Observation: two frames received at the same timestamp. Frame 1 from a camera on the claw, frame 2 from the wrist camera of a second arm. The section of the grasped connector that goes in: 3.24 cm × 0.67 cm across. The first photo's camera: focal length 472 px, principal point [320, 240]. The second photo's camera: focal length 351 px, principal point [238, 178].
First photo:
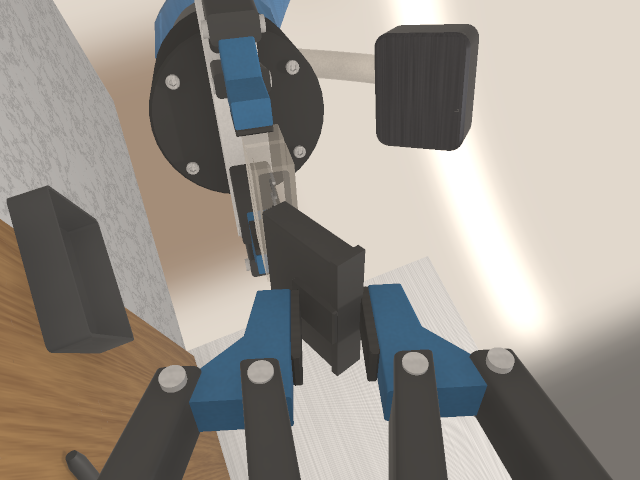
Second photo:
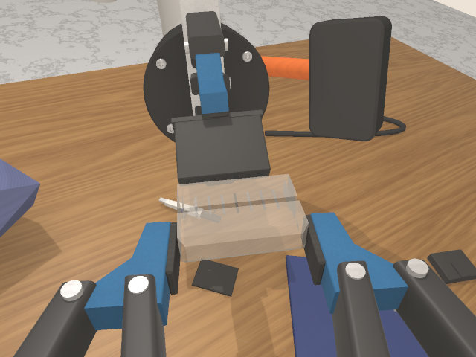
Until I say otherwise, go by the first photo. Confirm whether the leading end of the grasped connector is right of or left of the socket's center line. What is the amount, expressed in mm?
left, 2.5 mm
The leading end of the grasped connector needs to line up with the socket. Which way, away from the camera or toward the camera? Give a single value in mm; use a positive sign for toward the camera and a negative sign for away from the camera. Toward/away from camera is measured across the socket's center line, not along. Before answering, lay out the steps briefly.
The first photo: leading end at [279, 260], socket at [279, 228]
The second photo: leading end at [224, 178], socket at [233, 191]
Let g be the gap along the axis, d the offset away from the first photo's camera, and s the offset to the right in the first photo
s ≈ -2.5 mm
In the first photo it looks 7.5 mm out along the axis: 0.62 g + 0.79 d + 0.01 s = 7.5
In the second photo it looks -2.3 mm across the axis (right is positive): -0.97 d + 0.25 s = -2.3
Solving: g = 9.9 mm, d = 1.7 mm
Answer: 1.7
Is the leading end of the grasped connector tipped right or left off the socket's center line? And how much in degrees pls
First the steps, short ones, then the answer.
Leading end at [279, 260]
20 mm back along its center line: [334, 305]
If it were straight, that would be at [295, 321]
The difference has a component of 41.8 px right
At about 4.69 px/mm, that's 41.8 / 4.69 = 8.9 mm
Its tail end leans asin(8.9 / 20) = 26° that way, so its leading end points left
Answer: left, 26°
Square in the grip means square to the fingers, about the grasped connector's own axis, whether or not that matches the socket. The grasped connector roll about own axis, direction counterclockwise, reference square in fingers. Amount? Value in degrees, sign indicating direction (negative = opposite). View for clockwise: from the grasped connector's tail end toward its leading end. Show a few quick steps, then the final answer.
Across its leading end, its midline runs from [267, 266] to [289, 254]
Square in the fingers, that would run from [267, 266] to [289, 254]
So it's rolled about 0°
Answer: 0
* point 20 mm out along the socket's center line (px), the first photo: [295, 280]
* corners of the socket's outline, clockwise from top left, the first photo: [257, 174], [289, 169], [298, 272], [272, 277]
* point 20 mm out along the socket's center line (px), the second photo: [227, 156]
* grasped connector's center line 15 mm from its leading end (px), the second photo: [220, 141]
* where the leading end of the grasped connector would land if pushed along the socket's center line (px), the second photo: [228, 196]
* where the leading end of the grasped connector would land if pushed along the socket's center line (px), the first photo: [272, 235]
